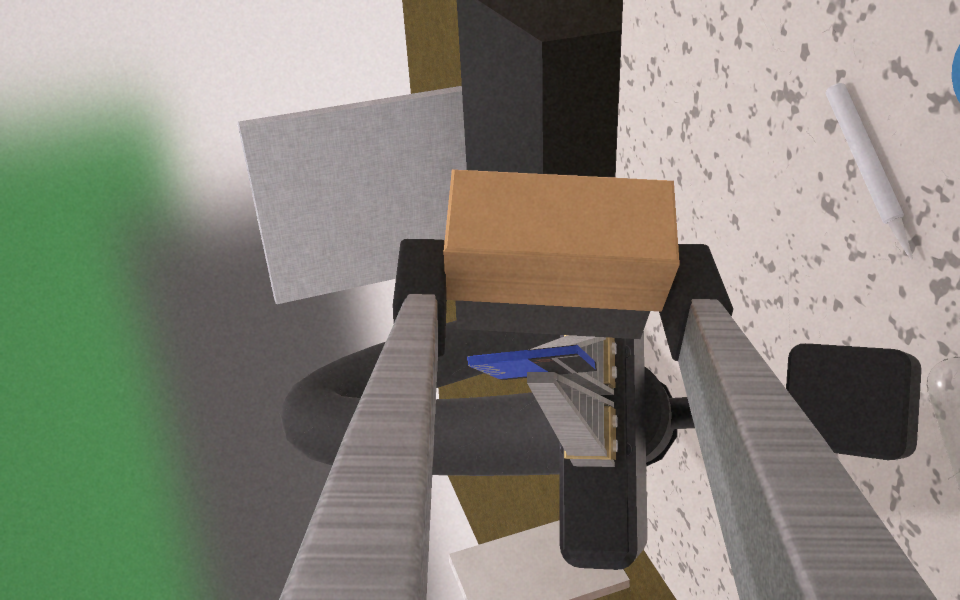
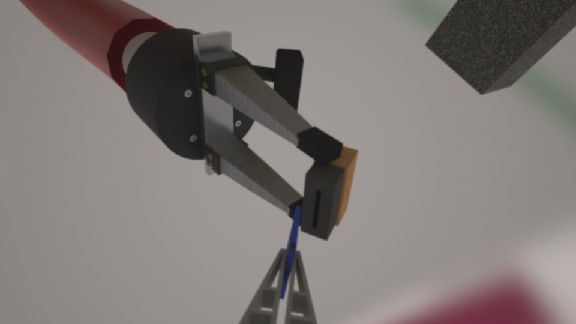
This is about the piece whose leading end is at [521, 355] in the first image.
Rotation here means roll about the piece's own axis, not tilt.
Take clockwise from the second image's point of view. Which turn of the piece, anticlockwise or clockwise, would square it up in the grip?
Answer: anticlockwise

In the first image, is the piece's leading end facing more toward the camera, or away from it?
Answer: toward

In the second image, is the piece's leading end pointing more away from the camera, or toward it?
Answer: away

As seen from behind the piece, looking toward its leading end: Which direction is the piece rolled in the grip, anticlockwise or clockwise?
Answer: clockwise
